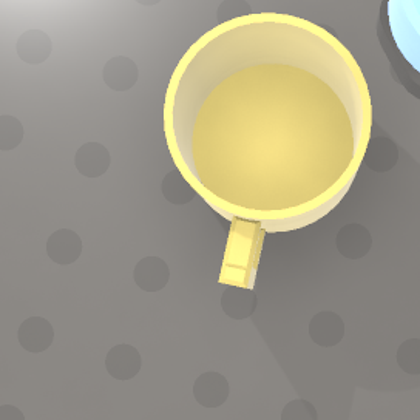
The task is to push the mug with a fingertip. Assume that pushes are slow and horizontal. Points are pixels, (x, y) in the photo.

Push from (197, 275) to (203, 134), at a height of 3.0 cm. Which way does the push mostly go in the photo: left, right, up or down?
up

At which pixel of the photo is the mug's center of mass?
(268, 146)

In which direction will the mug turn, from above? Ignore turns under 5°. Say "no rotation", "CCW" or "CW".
CW
